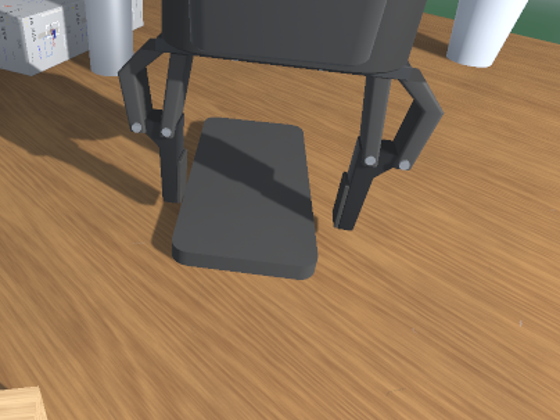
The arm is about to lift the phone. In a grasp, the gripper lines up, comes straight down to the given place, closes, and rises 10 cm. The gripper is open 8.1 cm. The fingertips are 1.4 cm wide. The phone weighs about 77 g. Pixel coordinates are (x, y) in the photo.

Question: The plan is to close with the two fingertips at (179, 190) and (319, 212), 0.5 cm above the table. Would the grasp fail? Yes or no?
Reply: No
